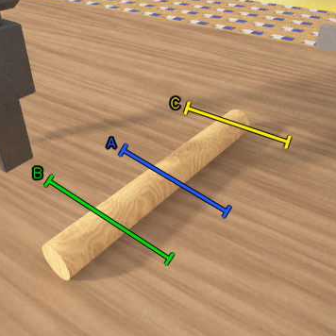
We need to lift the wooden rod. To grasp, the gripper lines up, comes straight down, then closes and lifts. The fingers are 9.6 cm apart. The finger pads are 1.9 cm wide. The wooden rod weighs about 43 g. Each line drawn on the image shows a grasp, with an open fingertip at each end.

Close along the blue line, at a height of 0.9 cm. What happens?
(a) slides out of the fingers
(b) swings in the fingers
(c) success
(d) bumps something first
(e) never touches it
c
